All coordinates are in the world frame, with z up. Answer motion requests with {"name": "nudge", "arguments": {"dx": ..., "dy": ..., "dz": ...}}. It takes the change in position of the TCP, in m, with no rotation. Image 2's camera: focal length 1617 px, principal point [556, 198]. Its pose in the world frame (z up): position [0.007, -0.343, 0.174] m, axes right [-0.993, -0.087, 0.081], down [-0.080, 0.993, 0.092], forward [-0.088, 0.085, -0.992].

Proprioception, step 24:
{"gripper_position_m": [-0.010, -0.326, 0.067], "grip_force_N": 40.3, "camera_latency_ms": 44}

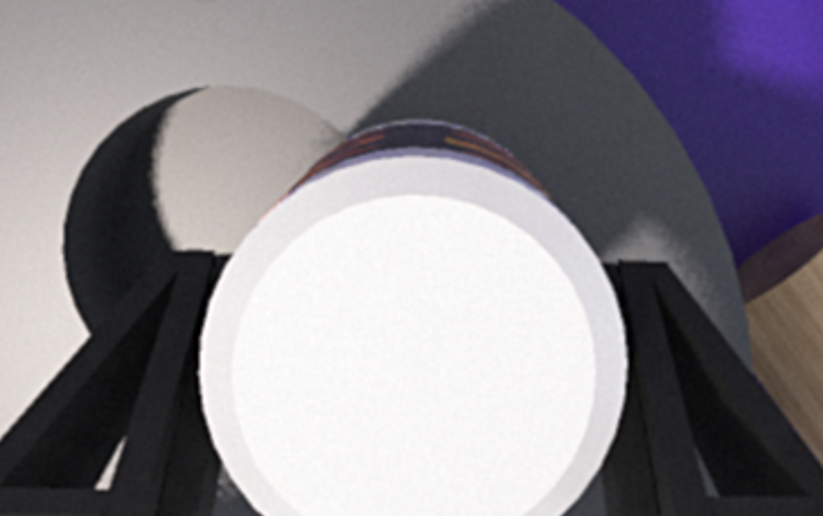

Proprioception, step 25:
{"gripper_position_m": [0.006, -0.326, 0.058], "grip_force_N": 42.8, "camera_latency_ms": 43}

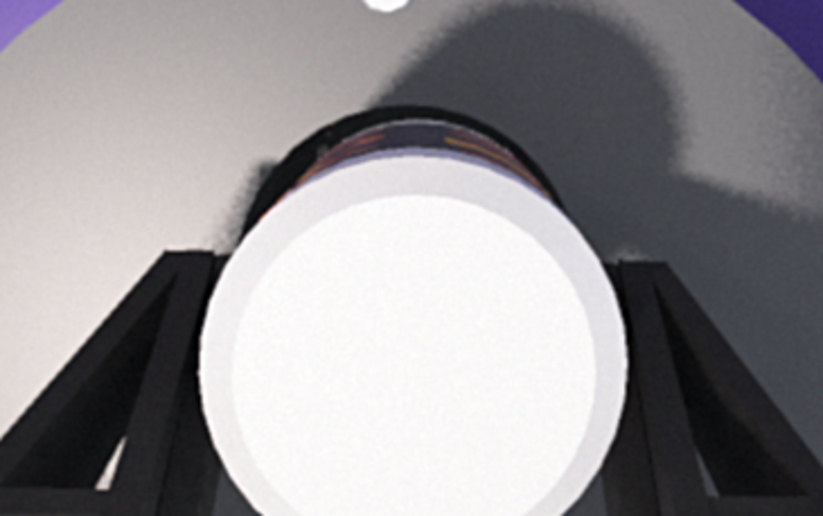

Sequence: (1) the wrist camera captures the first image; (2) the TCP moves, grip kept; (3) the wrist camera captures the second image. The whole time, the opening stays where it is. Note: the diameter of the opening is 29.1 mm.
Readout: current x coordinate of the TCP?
0.006
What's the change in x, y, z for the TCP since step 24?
[0.016, 0.000, -0.009]
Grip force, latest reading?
42.8 N
